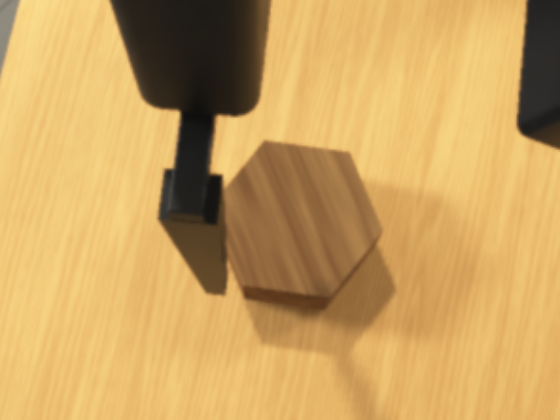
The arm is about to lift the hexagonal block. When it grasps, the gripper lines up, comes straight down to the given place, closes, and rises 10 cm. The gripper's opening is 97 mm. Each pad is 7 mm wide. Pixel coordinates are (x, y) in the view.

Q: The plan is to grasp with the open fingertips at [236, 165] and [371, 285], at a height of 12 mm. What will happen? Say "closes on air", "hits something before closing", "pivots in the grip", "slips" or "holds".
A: holds
